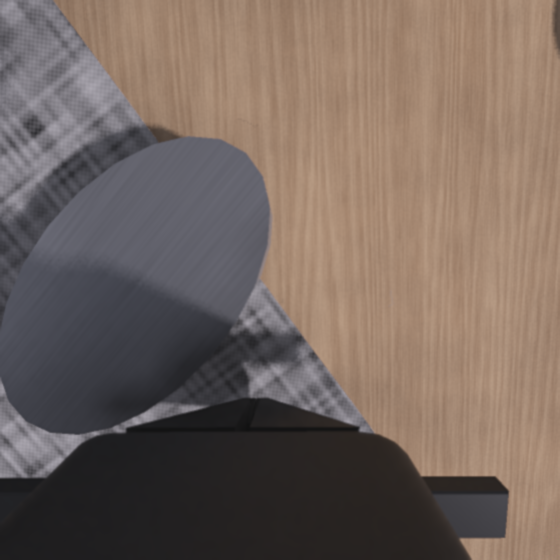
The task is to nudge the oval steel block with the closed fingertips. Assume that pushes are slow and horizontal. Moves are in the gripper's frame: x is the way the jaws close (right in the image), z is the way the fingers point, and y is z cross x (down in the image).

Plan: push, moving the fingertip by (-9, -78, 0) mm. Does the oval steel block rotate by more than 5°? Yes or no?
Yes

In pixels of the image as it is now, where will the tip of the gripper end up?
(228, 215)

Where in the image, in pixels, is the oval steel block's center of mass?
(148, 287)

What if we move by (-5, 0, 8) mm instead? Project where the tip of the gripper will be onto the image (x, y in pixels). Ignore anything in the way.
(246, 402)
